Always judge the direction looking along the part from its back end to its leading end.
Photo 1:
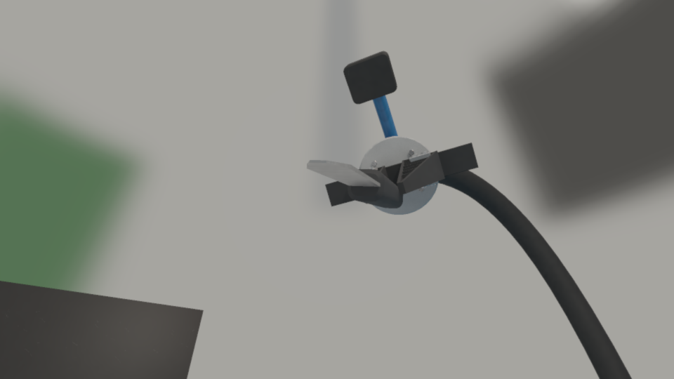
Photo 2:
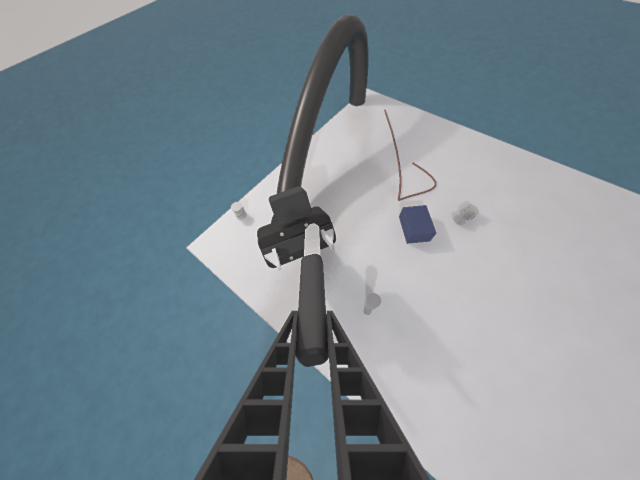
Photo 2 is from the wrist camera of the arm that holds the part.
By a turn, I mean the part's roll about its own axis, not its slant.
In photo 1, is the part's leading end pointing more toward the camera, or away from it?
toward

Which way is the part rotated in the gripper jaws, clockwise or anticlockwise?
anticlockwise
